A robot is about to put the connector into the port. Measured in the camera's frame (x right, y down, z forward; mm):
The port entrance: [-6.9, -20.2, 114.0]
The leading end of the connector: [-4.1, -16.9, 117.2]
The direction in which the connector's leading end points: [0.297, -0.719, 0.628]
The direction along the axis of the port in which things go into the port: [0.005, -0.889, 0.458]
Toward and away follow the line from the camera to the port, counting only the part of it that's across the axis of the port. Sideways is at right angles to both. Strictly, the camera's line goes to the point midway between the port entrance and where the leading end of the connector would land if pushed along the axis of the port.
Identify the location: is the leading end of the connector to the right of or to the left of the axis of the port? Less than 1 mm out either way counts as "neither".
right

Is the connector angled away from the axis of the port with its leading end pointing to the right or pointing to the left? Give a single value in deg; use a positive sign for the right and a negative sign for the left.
18

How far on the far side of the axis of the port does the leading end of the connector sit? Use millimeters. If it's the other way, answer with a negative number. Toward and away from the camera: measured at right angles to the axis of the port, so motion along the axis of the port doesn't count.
4

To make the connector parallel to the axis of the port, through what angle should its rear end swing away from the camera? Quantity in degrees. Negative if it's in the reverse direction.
13
